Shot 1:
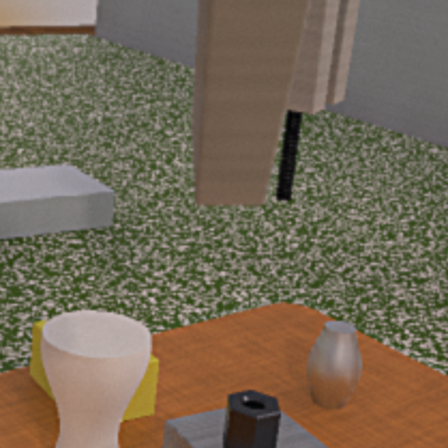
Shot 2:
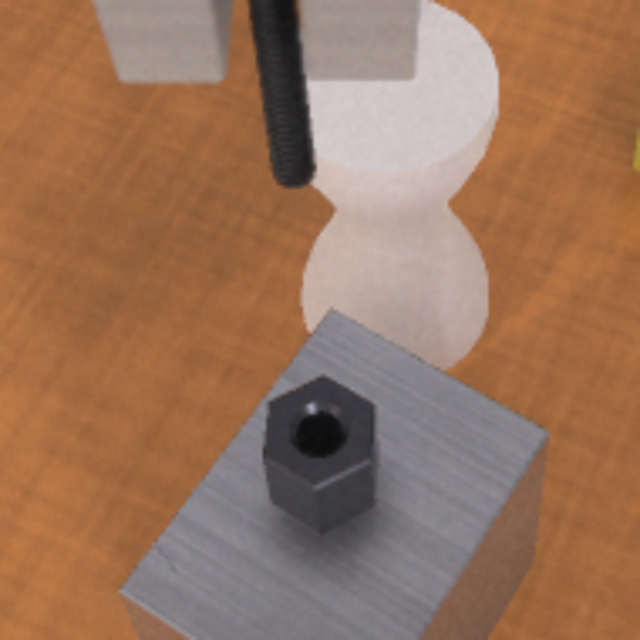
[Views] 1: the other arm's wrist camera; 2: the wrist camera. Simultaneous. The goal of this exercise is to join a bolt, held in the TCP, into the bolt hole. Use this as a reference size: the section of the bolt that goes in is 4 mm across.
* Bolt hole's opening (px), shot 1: (254, 402)
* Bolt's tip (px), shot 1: (283, 199)
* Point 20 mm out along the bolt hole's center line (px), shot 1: (264, 328)
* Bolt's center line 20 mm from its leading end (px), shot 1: (294, 115)
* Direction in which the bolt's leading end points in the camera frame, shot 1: [-0.08, 0.95, 0.30]
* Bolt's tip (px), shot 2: (294, 172)
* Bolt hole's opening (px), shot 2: (319, 429)
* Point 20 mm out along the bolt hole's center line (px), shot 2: (308, 347)
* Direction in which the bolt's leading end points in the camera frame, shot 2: [0.00, 0.62, 0.78]
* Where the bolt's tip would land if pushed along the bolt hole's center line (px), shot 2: (327, 430)
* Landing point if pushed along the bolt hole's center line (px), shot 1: (255, 401)
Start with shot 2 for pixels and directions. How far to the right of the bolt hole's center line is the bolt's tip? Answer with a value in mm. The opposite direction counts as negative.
0.9
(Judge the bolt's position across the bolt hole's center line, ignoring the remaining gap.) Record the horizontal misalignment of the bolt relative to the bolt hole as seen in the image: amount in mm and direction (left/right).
0.9 mm right
